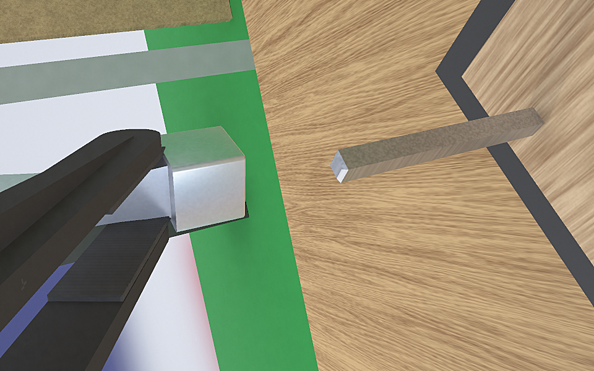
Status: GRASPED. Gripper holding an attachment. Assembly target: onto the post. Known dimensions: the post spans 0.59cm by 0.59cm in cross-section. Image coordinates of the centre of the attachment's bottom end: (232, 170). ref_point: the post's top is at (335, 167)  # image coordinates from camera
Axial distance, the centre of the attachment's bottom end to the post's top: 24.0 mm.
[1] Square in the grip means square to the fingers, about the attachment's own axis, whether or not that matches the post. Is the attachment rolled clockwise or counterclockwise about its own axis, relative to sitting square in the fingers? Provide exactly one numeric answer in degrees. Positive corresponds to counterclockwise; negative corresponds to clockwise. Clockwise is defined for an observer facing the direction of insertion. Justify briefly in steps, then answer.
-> Across its leading end, its midline runs from (232, 139) to (232, 200)
Square in the fingers, that would run from (229, 136) to (235, 203)
So it's rolled about 13° clockwise
=> -13

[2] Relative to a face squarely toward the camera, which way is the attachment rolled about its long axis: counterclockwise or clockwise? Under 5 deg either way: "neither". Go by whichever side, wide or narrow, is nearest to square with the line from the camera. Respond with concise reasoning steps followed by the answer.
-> Across its leading end, its midline runs from (232, 139) to (232, 200)
Square to the camera, that would run from (226, 135) to (239, 205)
So it's rolled about 32° clockwise
=> clockwise

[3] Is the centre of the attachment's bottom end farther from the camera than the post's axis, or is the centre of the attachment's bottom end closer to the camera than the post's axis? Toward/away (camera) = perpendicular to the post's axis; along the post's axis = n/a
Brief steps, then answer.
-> Leading end at (232, 170), post at (335, 167)
Gap along the axis ≈ 24.0 mm
Pushed straight on, it lands at (325, 150)
Its miss has a component of 6.0 px farther from the camera
Scale that way ≈ 1.96 px/mm
Offset = 6.0 / 1.96 = 3.1 mm
=> farther

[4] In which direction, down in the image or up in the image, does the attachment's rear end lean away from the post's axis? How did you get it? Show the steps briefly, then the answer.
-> Leading end at (232, 170)
20 mm back along its center line: (142, 187)
If it were straight, that would be at (143, 190)
The difference has a component of 2.9 px up in the image
At about 4.79 px/mm, that's 2.9 / 4.79 = 0.6 mm
Its rear end leans asin(0.6 / 20) = 2° that way, so its leading end points down in the image
=> up

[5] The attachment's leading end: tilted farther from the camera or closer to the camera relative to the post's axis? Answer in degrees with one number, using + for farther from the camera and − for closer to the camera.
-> 0

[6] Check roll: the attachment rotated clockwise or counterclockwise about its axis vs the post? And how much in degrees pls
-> 27 deg counterclockwise

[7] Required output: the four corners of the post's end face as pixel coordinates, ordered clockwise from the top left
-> (334, 156), (341, 169), (336, 178), (329, 165)

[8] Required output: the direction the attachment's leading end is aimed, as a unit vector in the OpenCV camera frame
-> [0.90, -0.18, 0.40]

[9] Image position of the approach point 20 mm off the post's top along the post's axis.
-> (258, 185)

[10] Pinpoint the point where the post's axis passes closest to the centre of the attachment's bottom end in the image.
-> (241, 189)

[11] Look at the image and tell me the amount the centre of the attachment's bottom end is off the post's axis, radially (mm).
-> 5.4
